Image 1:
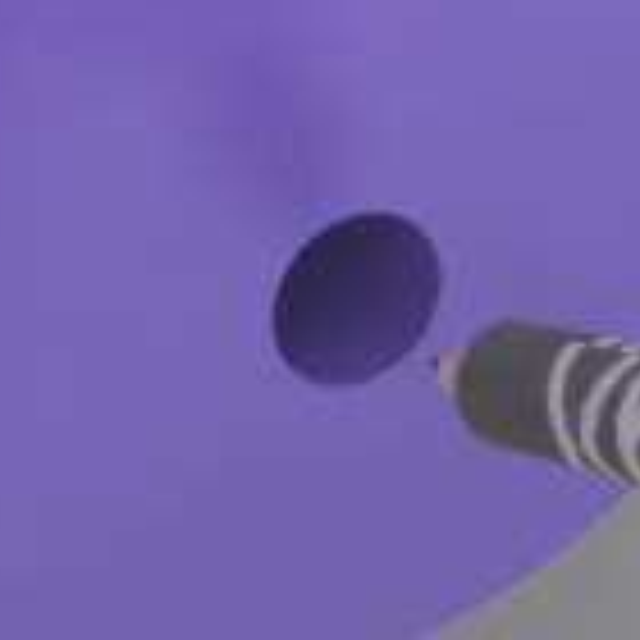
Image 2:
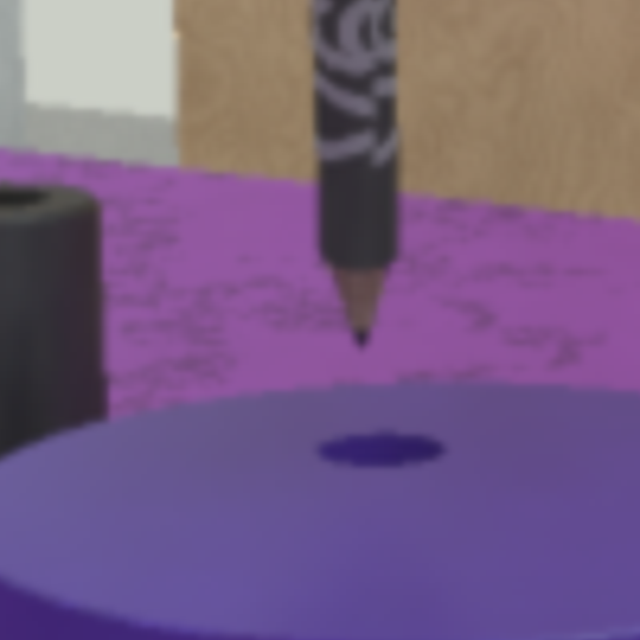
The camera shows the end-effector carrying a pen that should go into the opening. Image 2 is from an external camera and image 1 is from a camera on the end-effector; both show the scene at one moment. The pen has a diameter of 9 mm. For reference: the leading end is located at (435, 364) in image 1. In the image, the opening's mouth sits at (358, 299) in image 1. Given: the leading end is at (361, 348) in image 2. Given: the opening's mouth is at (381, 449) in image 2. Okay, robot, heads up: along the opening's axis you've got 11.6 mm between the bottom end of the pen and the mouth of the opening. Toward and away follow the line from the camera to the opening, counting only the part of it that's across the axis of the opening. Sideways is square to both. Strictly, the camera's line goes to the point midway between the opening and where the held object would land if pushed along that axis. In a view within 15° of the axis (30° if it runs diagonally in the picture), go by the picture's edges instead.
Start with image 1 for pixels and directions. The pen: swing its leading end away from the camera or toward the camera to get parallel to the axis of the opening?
toward

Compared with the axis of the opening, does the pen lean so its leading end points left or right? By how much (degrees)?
14° left

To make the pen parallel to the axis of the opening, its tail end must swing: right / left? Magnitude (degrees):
14° left

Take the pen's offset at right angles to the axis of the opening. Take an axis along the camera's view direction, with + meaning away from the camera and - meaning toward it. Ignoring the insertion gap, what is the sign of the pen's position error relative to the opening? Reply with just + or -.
+

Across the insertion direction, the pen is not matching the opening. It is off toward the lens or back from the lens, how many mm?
Back from the lens, 2 mm.
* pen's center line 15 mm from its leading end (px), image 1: (526, 386)
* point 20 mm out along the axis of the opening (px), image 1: (456, 403)
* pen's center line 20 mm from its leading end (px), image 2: (357, 188)
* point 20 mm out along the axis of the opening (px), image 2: (378, 275)
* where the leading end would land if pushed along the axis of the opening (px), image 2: (363, 448)
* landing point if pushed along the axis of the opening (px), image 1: (378, 306)
